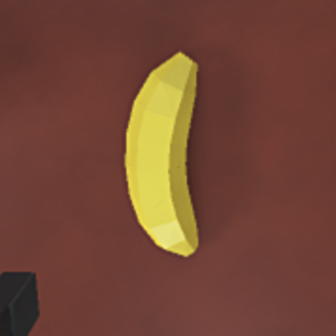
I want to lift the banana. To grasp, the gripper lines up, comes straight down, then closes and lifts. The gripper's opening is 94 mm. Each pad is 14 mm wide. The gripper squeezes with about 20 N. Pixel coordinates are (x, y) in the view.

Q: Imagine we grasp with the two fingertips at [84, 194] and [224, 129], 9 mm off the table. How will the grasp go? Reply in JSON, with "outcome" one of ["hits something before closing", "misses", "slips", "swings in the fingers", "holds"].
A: {"outcome": "holds"}
